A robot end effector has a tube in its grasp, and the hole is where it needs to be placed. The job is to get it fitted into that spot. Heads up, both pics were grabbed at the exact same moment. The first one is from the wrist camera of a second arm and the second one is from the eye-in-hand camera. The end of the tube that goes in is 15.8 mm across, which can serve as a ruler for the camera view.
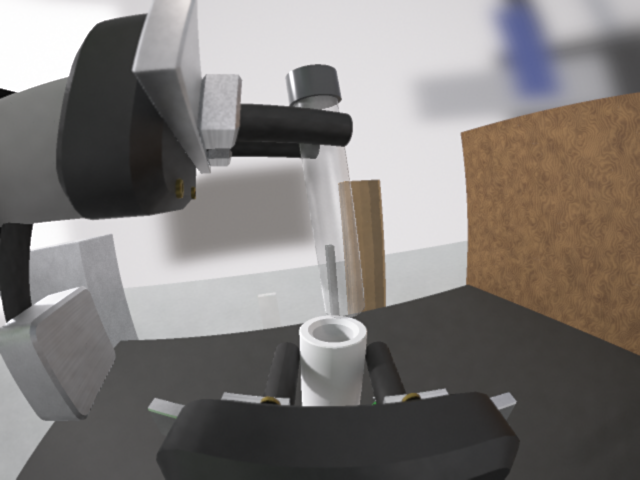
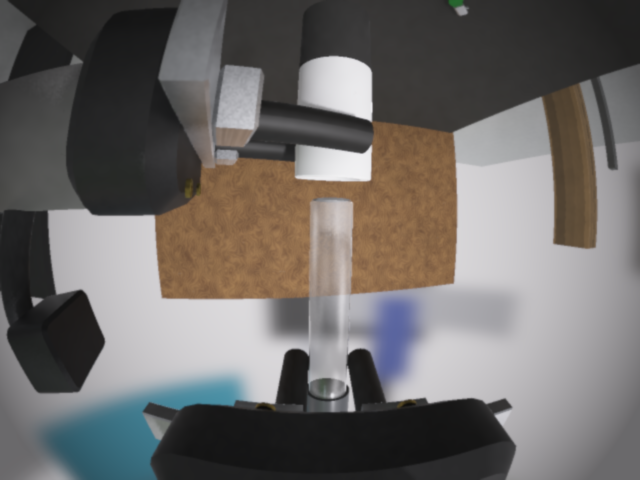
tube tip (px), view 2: [331, 200]
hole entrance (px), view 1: [333, 329]
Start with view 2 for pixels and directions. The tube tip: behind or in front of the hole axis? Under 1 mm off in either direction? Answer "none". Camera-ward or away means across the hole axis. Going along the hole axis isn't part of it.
behind
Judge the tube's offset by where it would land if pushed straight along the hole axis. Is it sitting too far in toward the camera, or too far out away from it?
Too far out away from it
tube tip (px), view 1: [345, 309]
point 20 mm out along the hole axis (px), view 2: [330, 234]
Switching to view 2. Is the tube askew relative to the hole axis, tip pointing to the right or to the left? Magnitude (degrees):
left, 1 degree
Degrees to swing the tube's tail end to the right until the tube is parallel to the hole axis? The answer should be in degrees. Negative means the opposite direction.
-1
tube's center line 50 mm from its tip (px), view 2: [329, 329]
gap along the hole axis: 8 mm
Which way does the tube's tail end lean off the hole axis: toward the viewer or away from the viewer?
toward
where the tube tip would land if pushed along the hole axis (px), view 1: [344, 327]
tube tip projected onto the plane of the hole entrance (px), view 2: [332, 179]
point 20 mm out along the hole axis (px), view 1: [334, 282]
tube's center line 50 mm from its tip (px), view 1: [327, 180]
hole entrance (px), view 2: [332, 178]
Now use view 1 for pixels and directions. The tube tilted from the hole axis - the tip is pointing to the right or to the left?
right
